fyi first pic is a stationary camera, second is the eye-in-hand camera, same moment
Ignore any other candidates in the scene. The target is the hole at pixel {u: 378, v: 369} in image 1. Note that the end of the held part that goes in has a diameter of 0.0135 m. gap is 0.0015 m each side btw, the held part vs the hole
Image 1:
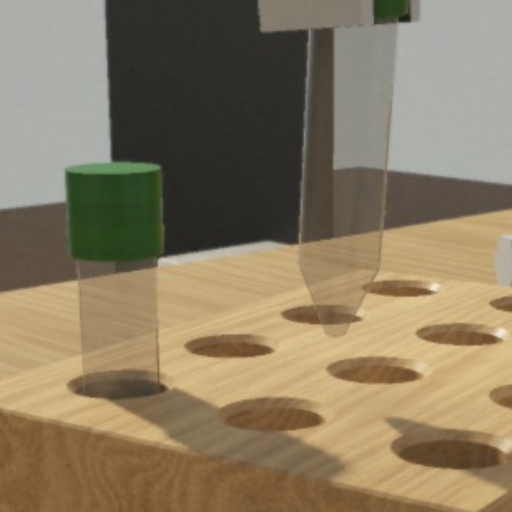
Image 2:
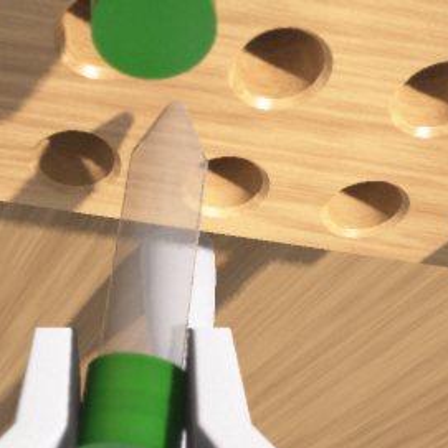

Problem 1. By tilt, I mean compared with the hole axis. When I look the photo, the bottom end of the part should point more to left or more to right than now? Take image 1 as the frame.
right
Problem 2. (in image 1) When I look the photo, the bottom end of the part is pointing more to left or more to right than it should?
left
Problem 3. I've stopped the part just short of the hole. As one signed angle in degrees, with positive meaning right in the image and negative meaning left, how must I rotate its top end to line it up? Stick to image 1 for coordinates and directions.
-3°
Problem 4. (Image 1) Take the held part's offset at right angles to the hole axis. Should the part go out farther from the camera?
Yes
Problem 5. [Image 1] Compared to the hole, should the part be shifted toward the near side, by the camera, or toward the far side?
Toward the far side, 18.1 mm.
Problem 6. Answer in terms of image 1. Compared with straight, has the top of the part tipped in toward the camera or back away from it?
It has tipped 9 degrees in toward the camera.
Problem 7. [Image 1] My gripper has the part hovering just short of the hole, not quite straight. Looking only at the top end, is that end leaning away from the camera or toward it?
Toward the camera.
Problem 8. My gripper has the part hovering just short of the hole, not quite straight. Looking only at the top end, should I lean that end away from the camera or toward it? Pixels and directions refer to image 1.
Away from the camera.
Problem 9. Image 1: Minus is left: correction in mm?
7.7 mm
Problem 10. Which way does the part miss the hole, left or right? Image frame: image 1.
left
